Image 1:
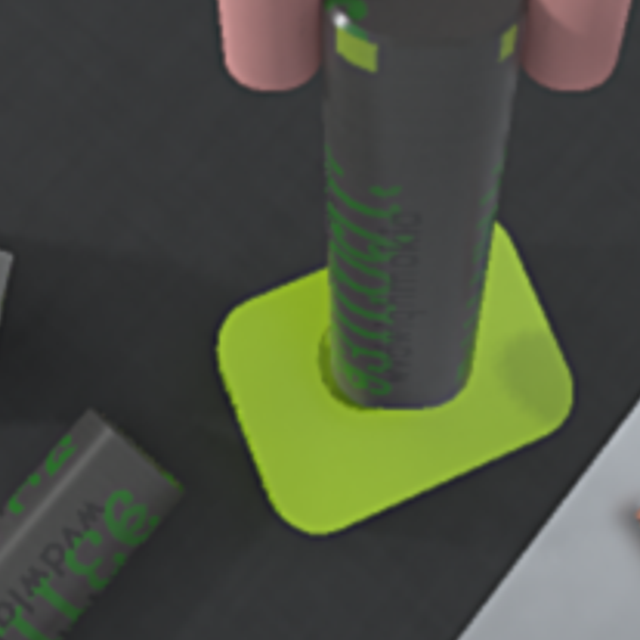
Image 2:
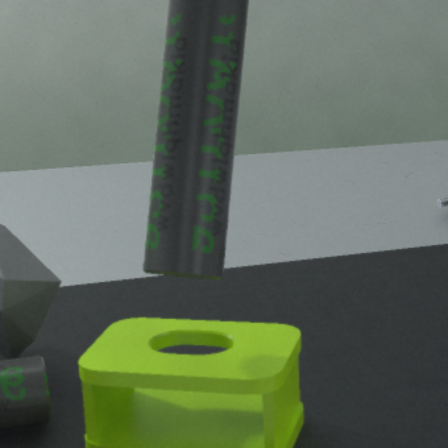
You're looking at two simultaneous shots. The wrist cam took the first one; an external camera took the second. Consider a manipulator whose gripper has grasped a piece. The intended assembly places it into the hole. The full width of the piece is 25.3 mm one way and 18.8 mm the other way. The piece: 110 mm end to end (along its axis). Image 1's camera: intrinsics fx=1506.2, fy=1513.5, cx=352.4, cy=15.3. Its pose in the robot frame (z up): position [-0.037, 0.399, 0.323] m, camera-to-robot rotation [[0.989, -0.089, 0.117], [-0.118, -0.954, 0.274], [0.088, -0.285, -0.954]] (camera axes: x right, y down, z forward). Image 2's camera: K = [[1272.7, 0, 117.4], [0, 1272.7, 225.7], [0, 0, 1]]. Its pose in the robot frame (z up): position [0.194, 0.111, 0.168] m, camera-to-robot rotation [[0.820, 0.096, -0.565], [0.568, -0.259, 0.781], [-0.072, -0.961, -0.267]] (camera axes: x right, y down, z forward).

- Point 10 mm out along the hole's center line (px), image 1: (391, 347)
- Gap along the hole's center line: 21.9 mm
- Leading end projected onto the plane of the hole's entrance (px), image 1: (388, 368)
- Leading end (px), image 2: (182, 276)
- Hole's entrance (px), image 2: (191, 342)
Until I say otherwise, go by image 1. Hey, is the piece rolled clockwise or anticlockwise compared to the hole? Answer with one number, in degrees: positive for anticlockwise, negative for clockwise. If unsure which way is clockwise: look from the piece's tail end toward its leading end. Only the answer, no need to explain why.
-24
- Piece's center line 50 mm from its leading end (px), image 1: (410, 223)
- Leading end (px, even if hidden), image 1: (401, 360)
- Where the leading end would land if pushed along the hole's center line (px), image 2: (186, 345)
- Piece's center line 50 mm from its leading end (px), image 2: (198, 109)
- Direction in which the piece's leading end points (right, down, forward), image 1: [0.00, 0.60, 0.80]
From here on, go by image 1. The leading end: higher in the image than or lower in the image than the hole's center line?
Lower
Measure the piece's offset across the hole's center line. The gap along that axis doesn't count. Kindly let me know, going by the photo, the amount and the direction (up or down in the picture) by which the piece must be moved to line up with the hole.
Up, 3.1 mm
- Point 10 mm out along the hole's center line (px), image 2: (189, 311)
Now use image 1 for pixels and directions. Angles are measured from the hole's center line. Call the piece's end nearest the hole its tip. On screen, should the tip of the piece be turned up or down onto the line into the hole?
up
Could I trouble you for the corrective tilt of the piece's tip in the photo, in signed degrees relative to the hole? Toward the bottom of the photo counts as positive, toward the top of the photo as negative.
-20°
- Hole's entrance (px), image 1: (385, 351)
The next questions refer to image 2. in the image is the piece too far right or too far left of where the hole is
too far left
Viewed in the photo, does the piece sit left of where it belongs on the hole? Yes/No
Yes
